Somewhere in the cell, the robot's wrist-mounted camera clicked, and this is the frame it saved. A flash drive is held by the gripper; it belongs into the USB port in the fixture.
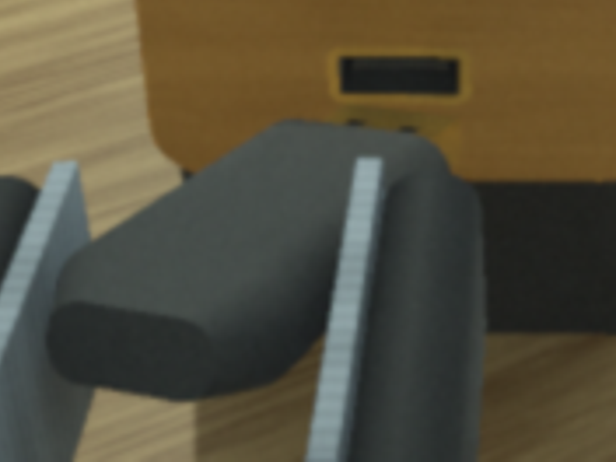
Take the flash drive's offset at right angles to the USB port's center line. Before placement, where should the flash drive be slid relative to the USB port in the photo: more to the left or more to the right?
It should be slid more to the left.
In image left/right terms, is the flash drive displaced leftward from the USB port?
No
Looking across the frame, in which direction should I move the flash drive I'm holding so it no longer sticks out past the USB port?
To the left.
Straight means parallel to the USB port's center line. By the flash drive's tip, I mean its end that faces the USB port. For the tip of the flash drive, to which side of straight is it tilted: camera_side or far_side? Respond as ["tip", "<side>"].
["tip", "far_side"]
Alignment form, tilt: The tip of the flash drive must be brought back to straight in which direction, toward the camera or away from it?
The tip must be brought back 24° toward the camera.
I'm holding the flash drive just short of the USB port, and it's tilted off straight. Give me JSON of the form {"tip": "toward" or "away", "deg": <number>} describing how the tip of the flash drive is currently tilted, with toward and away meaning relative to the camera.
{"tip": "away", "deg": 24}
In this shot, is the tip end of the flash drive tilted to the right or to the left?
It's tilted to the right.
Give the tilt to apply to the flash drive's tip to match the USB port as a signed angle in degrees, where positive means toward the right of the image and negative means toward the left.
-18°
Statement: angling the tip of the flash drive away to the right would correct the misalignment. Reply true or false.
false
